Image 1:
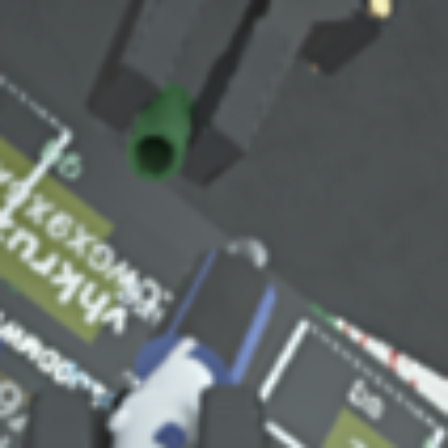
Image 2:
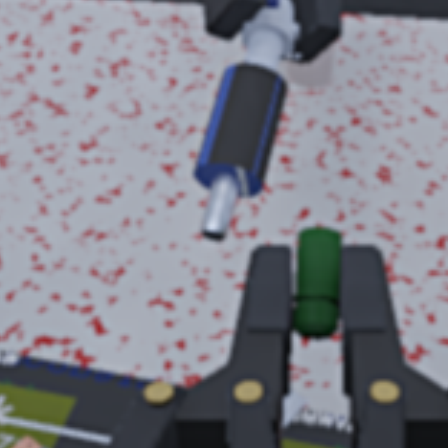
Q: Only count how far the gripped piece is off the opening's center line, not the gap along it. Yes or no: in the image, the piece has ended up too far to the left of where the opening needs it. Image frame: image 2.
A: Yes
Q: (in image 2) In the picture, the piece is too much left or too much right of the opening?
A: Too much left
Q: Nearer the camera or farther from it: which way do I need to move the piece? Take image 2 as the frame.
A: Nearer the camera.
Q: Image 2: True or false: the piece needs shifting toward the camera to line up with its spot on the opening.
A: True
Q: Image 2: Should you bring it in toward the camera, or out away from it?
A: In toward the camera
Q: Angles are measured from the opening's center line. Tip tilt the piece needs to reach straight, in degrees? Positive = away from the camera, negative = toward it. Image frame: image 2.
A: +4.3°
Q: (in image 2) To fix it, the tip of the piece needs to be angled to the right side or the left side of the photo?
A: It needs to be angled to the right side.
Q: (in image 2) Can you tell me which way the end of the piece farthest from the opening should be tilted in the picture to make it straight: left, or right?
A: Left
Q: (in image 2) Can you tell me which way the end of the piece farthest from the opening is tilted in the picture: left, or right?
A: Right
